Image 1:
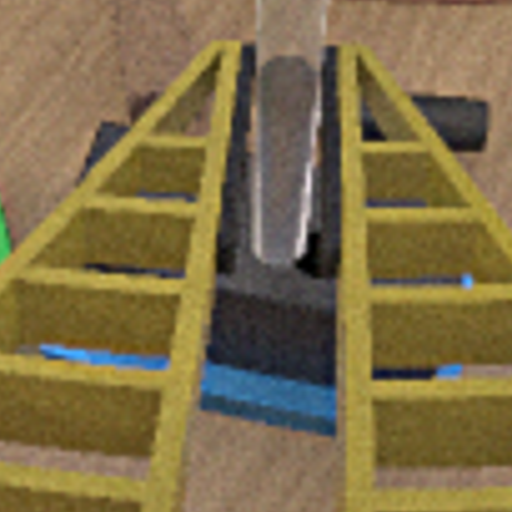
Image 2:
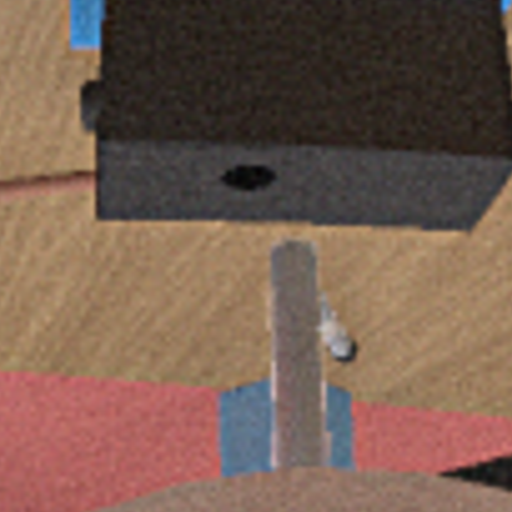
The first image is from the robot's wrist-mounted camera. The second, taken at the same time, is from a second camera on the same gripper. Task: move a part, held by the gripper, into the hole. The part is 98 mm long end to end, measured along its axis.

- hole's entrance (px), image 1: [318, 254]
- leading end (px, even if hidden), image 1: [278, 245]
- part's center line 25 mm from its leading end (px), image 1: [282, 179]
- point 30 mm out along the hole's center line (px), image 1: [328, 181]
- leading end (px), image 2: [292, 245]
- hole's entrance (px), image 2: [248, 177]
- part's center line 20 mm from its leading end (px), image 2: [297, 356]
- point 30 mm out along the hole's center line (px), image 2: [252, 334]
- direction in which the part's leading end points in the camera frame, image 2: [-0.05, -0.98, 0.17]
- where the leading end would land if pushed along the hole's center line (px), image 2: [289, 160]
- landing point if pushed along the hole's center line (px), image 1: [276, 281]

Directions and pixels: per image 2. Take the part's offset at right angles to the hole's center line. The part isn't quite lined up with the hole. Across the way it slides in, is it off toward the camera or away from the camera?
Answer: toward

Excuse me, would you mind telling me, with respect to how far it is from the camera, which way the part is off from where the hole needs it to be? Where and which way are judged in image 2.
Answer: Too near the camera

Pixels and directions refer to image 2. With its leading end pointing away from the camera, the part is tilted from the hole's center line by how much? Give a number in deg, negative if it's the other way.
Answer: 0

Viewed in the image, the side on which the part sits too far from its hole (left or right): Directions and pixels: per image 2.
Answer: Right

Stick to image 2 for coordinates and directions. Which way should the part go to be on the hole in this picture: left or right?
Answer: left

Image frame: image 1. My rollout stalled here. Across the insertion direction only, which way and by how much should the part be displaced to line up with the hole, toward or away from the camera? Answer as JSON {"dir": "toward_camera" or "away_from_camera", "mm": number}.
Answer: {"dir": "away_from_camera", "mm": 6.0}

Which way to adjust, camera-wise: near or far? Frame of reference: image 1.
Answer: Far.
